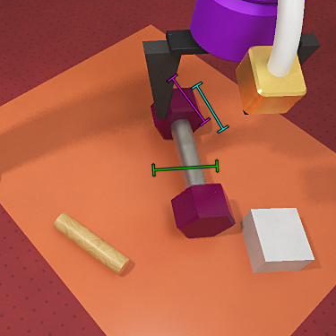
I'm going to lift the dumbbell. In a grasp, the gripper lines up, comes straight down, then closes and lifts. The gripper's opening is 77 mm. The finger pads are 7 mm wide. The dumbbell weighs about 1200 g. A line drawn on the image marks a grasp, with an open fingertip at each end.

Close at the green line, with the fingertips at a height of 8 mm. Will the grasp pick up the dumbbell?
Yes
